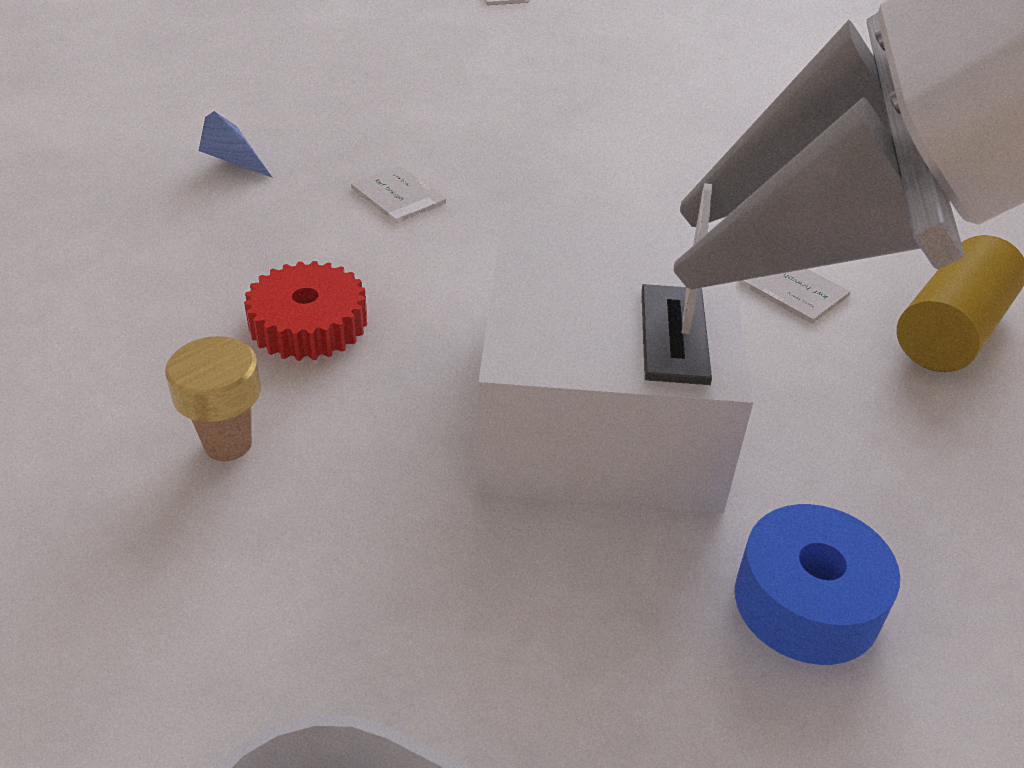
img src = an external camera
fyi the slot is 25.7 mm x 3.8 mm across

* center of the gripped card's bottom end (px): (688, 303)
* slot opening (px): (675, 327)
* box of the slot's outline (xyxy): [666, 298, 685, 359]
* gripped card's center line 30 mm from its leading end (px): (704, 218)
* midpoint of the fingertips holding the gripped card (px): (683, 245)
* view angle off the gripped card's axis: 47°
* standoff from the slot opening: 2.9 mm
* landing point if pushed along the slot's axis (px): (686, 312)
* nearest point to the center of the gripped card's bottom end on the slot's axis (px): (677, 319)

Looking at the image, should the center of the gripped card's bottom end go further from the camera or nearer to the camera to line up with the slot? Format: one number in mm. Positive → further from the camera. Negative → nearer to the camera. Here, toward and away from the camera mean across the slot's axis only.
-7.8

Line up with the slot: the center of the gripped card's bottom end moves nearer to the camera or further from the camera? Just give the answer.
nearer

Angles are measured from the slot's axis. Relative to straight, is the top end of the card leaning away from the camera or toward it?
It leans 6 degrees toward the camera.

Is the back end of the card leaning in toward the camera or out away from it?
toward

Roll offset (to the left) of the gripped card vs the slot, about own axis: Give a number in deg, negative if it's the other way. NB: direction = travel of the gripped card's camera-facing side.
+6

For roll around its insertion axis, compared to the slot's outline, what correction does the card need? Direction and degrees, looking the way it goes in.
Counterclockwise 6°
